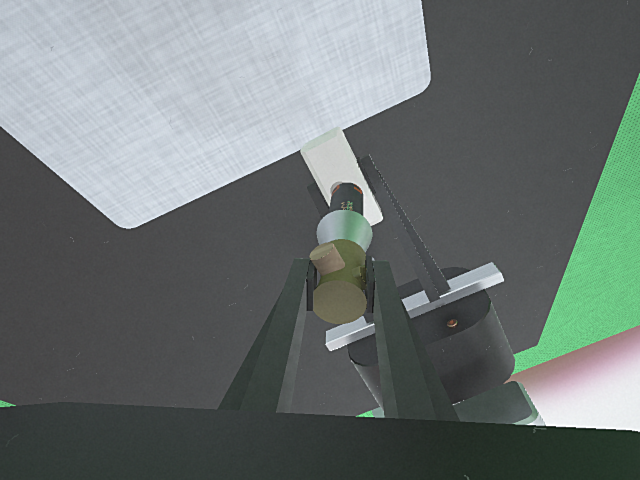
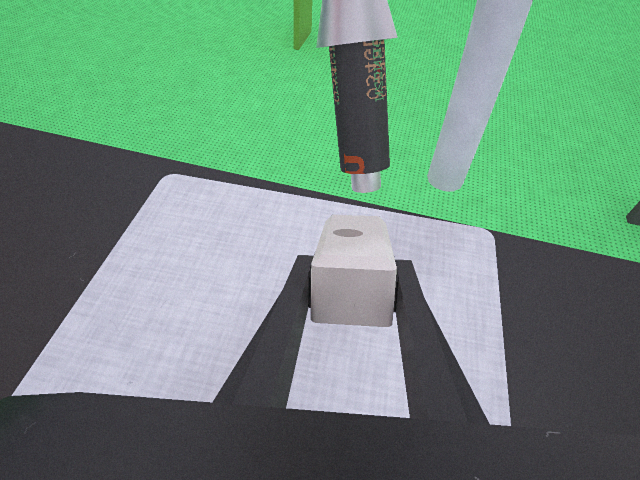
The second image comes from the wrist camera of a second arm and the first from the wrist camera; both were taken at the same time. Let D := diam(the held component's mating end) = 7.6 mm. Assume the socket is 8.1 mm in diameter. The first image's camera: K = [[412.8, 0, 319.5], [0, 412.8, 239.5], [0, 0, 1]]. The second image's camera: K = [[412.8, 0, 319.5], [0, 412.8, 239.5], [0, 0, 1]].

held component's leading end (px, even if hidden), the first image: [347, 191]
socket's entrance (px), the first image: [339, 190]
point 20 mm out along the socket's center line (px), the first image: [338, 203]
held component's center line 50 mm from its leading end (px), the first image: [342, 260]
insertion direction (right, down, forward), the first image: [0.06, -0.35, 0.93]
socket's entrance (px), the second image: [347, 232]
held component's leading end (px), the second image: [366, 188]
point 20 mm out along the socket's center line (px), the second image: [350, 157]
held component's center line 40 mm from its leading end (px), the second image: [354, 15]
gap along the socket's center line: 12.0 mm
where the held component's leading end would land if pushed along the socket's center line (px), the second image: [364, 232]
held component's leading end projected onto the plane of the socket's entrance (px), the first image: [347, 184]

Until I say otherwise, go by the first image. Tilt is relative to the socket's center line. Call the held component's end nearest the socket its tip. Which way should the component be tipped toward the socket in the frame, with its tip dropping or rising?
dropping

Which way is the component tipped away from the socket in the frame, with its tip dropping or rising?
rising

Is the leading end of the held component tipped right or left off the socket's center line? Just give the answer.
right

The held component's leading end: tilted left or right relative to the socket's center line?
right

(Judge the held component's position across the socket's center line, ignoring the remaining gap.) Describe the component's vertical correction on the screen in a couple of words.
Move it down

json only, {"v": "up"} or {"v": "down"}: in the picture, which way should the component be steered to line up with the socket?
{"v": "down"}
